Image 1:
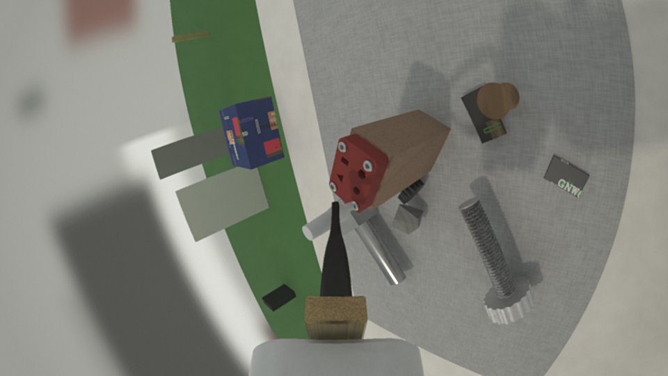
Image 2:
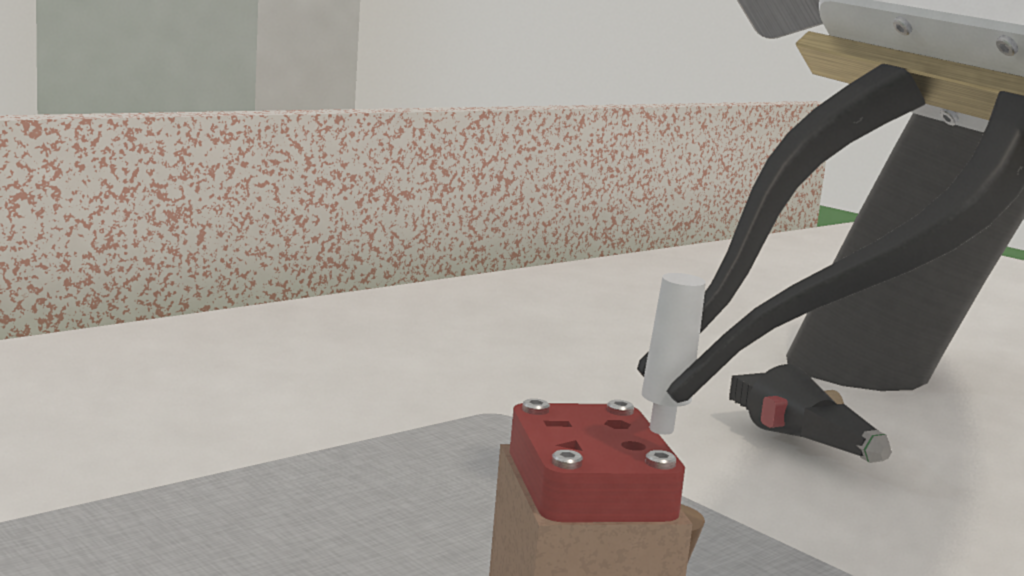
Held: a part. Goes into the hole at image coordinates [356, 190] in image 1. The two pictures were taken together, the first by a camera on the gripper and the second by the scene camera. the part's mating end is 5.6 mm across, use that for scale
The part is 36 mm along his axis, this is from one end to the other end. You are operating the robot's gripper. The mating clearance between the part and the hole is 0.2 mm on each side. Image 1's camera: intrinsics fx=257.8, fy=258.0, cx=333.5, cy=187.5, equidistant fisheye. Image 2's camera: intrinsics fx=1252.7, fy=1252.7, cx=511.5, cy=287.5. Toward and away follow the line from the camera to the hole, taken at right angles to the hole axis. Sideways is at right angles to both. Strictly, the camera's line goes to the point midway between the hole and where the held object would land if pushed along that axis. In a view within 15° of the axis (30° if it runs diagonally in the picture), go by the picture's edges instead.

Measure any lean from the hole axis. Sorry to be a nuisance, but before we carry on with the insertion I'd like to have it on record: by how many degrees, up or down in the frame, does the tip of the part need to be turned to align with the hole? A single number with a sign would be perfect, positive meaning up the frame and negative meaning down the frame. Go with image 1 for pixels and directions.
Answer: -2°

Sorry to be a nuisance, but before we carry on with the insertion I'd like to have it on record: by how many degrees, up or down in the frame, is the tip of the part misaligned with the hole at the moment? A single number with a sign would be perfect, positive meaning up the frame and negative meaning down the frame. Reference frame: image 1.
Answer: +2°

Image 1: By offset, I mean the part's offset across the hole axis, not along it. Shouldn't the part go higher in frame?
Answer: Yes

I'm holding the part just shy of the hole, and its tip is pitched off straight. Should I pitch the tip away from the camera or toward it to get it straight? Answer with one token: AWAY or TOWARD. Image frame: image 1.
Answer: AWAY

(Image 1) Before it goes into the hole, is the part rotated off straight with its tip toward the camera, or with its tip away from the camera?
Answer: It's rotated with its tip toward the camera.

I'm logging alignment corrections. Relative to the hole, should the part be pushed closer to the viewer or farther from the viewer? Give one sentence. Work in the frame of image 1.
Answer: It should be pushed closer to the viewer.

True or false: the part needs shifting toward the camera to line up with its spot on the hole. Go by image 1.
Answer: True

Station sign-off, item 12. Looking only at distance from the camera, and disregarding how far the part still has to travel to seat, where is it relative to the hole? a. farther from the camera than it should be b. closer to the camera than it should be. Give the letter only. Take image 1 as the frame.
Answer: a
